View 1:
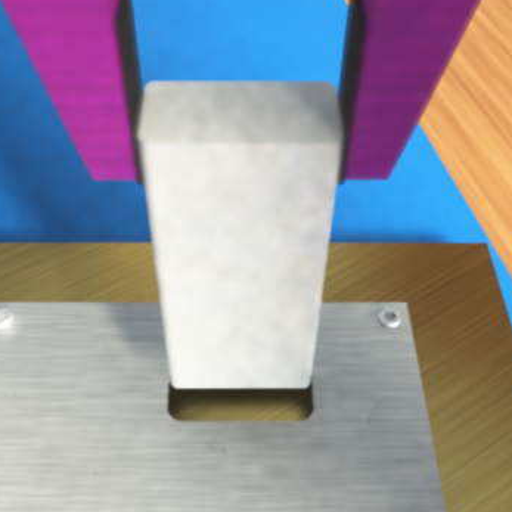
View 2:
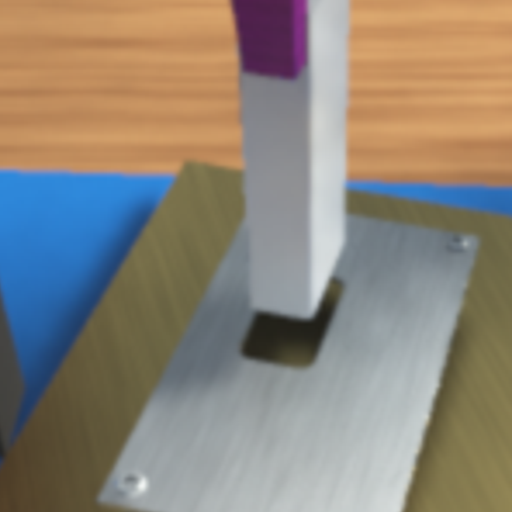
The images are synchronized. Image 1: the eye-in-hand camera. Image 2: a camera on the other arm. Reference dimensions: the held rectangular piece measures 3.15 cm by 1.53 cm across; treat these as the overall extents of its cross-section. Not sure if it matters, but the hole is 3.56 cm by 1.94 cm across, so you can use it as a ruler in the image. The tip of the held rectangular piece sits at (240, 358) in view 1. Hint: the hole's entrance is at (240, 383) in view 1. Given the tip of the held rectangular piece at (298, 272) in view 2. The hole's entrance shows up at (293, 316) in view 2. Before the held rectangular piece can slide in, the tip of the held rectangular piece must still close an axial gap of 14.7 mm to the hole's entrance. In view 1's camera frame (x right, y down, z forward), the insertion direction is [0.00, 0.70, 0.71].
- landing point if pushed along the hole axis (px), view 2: (298, 317)
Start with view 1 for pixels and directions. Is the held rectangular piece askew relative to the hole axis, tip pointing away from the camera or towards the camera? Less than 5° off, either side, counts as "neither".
neither
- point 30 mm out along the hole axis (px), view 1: (240, 315)
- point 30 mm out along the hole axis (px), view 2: (292, 219)
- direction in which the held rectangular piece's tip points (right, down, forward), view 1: [0.00, 0.70, 0.71]
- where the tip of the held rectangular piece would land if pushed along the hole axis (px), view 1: (240, 389)
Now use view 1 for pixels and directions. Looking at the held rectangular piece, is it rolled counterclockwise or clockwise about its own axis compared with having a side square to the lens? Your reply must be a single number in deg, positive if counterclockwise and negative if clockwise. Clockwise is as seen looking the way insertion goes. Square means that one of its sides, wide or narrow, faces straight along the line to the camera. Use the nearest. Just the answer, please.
0.0
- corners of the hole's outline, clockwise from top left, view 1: (171, 349), (309, 349), (315, 421), (165, 421)
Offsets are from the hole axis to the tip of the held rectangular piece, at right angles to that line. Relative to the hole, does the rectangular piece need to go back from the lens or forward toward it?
Back from the lens, 1.4 mm.
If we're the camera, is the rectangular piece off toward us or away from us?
toward us
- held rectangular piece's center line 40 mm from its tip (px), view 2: (296, 128)
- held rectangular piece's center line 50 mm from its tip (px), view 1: (240, 214)
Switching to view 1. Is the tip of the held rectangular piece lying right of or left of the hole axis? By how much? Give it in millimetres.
0.0 mm
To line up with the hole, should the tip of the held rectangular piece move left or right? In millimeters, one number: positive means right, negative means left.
0.0
